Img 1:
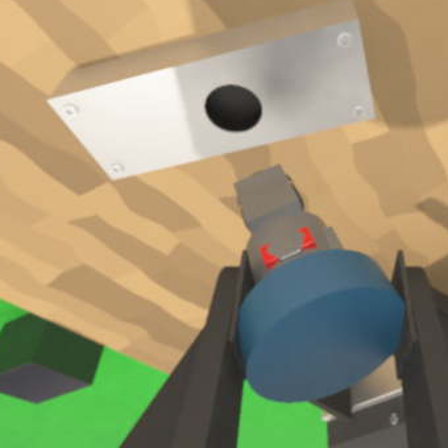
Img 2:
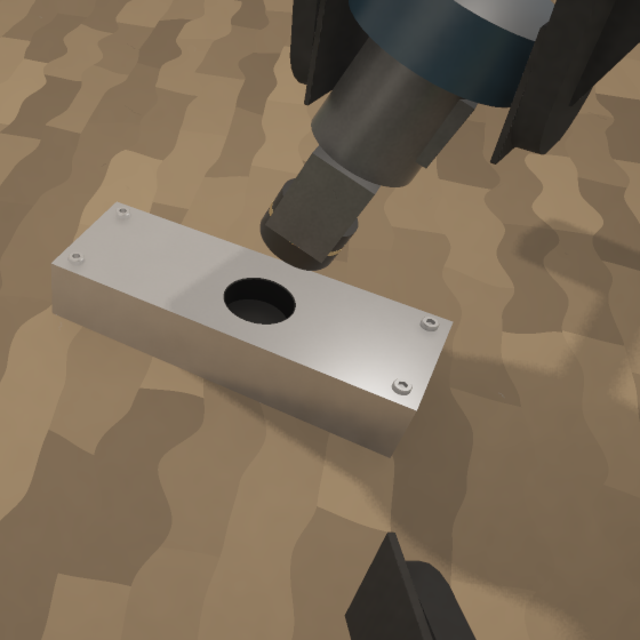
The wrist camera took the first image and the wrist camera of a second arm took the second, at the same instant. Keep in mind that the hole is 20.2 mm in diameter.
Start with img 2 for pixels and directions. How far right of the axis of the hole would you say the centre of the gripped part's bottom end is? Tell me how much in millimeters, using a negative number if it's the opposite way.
4.9
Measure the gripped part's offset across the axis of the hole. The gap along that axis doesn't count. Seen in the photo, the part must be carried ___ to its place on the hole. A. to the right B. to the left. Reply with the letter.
B
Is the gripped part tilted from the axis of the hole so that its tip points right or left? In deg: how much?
left, 18 degrees
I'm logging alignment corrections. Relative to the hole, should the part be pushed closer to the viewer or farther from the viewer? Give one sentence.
It should be pushed farther from the viewer.
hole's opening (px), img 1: (233, 109)
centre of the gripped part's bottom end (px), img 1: (266, 193)
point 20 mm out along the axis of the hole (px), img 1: (229, 143)
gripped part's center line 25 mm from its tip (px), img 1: (286, 241)
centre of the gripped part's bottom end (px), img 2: (294, 242)
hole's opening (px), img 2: (259, 300)
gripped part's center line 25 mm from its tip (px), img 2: (357, 156)
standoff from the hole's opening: 31.9 mm
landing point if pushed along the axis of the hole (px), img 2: (267, 340)
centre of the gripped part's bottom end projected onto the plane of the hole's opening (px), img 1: (268, 135)
